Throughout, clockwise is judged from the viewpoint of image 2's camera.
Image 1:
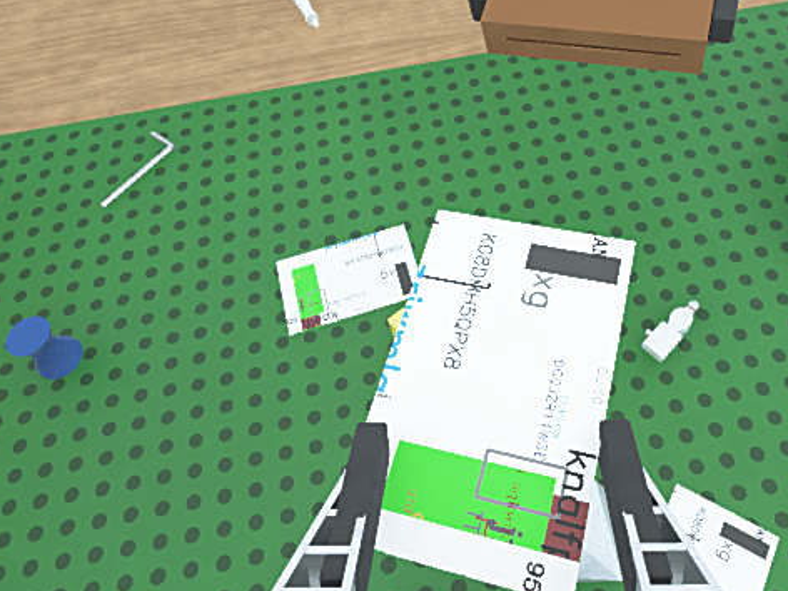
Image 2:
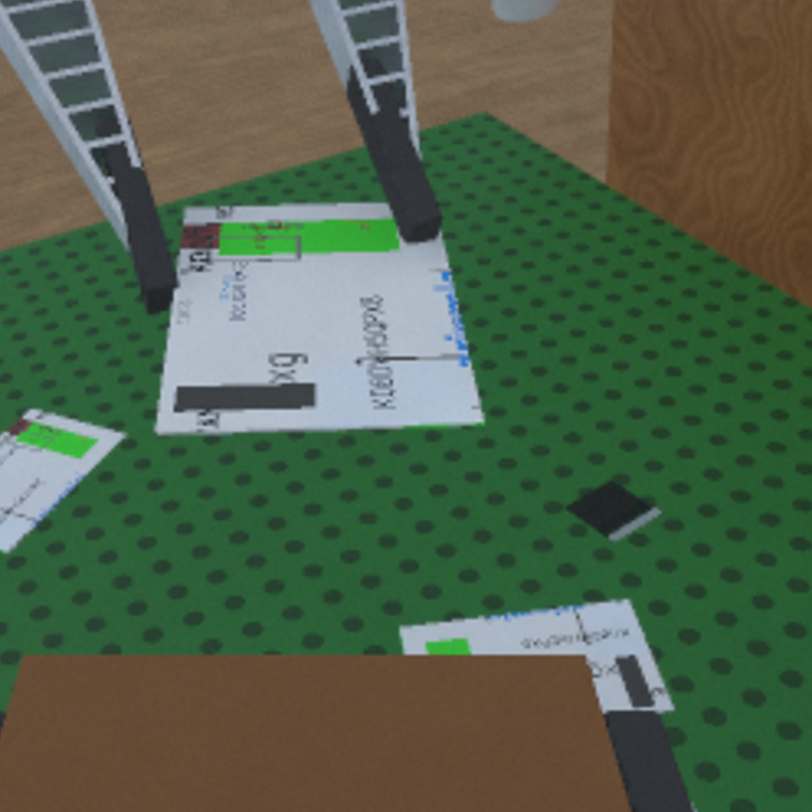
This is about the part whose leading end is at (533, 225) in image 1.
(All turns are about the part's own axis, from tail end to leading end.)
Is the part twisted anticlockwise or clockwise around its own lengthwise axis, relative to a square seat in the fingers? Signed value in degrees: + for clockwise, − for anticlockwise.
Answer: +6
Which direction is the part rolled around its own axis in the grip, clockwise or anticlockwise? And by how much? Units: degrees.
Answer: 6° clockwise
